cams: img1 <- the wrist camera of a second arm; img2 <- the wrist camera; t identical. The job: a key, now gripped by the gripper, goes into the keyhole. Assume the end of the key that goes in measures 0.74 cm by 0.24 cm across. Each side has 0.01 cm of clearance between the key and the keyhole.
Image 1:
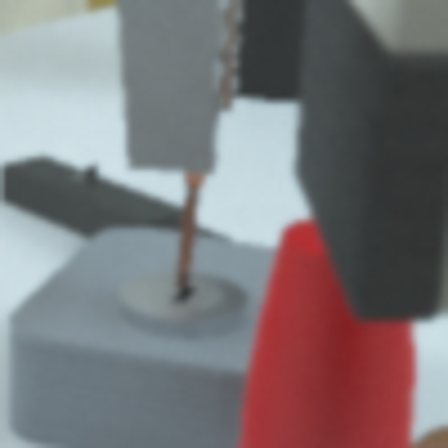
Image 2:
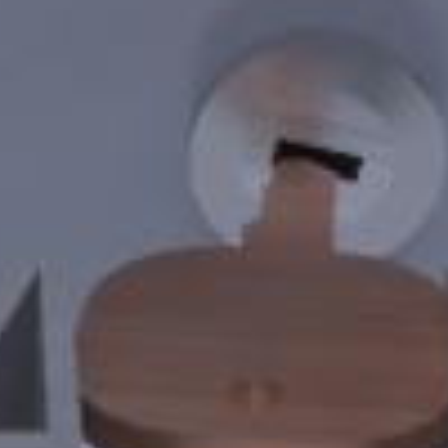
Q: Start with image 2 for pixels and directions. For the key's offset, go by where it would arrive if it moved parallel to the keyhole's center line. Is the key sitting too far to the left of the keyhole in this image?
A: Yes
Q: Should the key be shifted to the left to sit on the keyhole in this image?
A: No
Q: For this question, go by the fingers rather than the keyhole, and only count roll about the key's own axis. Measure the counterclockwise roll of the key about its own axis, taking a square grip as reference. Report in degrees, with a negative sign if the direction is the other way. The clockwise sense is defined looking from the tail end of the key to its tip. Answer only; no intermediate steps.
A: +5
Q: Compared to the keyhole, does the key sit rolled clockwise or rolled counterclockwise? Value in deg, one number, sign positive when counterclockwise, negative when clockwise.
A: +16
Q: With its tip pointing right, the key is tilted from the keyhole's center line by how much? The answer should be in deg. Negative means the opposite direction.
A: +9
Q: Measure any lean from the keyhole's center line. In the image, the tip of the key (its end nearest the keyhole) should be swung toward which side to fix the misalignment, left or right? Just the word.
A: left
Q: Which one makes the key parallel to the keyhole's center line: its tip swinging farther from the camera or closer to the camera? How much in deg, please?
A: Closer, 5°
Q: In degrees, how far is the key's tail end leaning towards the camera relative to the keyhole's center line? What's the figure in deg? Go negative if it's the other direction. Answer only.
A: +5
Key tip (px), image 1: [181, 285]
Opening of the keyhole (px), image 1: [184, 294]
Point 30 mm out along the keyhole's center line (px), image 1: [193, 125]
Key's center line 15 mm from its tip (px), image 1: [191, 200]
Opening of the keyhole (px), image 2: [317, 160]
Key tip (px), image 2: [295, 171]
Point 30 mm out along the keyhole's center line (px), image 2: [364, 355]
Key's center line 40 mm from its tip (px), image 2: [254, 422]
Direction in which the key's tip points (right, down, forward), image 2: [0.22, -0.25, 0.94]
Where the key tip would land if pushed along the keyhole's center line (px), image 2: [294, 166]
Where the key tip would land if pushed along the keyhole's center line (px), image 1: [181, 290]
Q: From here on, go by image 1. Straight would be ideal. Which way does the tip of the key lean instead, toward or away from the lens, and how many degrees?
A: Toward the lens, 9°
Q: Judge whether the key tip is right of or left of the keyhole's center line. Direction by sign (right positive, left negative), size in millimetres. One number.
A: -0.5
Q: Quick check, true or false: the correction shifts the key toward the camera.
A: True
